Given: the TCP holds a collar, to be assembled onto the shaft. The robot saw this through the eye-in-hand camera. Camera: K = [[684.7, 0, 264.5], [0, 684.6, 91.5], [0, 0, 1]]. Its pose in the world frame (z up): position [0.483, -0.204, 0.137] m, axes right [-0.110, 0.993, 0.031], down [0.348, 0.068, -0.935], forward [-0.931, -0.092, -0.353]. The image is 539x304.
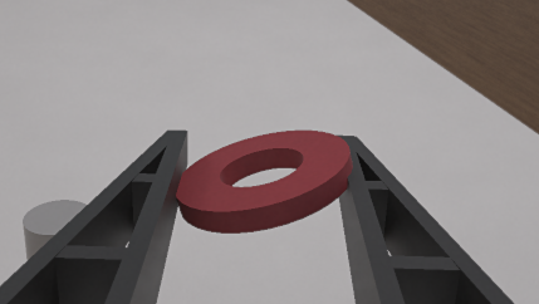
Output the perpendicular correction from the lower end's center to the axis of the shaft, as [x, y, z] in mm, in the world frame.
[1.5, -38.5, 0.0]

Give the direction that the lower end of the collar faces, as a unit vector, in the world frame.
[0.03, 0.26, -0.96]

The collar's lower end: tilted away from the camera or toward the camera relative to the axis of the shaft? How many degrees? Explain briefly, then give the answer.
Lower end at (266, 187)
10 mm back along its center line: (253, 136)
If it were straight, that would be at (268, 136)
The difference has a component of 2.5 px away from the camera
At about 2.54 px/mm, that's 2.5 / 2.54 = 1.0 mm
Its top leans asin(1.0 / 10) = 6° that way, so its lower end points toward the camera
So: 6° toward

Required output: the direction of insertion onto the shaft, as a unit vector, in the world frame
[0.00, 0.00, -1.00]

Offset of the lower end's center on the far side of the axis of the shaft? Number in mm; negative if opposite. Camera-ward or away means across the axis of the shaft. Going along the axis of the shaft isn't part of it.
-8.7

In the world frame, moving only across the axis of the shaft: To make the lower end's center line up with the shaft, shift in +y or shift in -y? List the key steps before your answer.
Move right ≈ -37.5 mm, along [-0.26, 0.96, 0.00]
Move away from the camera ≈ 8.7 mm, along [-0.96, -0.26, 0.00]
y: -37.5 × 0.96 + 8.7 × -0.26 = -38.3 mm
So: -y

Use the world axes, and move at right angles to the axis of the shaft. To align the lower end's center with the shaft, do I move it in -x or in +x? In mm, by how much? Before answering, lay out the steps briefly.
Move right ≈ -37.5 mm, along [-0.26, 0.96, 0.00]
Move away from the camera ≈ 8.7 mm, along [-0.96, -0.26, 0.00]
x: -37.5 × -0.26 + 8.7 × -0.96 = 1.4 mm
So: 1.4 mm +x

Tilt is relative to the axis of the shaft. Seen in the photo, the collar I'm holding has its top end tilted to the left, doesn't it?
Yes

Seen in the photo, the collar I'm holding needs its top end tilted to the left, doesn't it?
No
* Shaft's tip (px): (58, 216)
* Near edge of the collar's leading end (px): (280, 227)
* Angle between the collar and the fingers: 93°
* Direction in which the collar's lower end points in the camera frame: [0.23, 0.93, 0.29]
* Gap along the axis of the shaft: 8.8 mm
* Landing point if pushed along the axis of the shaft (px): (265, 230)
